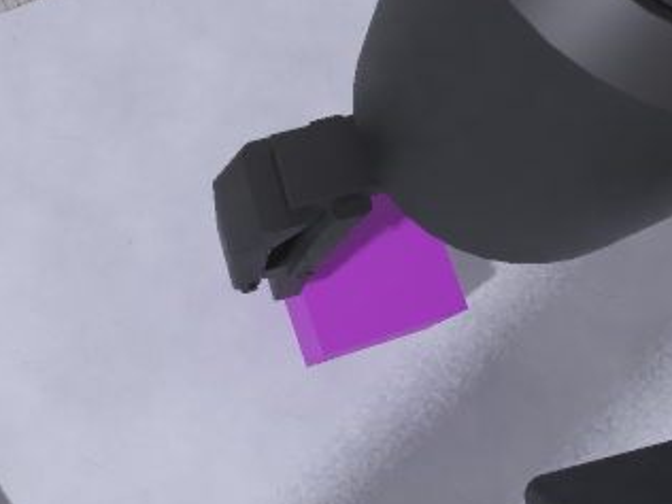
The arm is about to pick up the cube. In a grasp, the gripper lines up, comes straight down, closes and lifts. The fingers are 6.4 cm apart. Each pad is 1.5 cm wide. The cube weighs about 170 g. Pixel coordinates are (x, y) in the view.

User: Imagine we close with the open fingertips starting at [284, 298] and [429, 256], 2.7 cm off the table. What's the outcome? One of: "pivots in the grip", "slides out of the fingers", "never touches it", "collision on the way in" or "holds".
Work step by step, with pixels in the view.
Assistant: Way in: clear.
The fingers overlap it by 2.9 cm from their tips.
Width at the pads: 5.6 cm
Once gripped, the pads press on it head-on.
Weight: about 170 g
Center of mass: [356, 276], 0.1 cm horizontally from the middle of where it's gripped
The pads can hold that.
Answer: holds
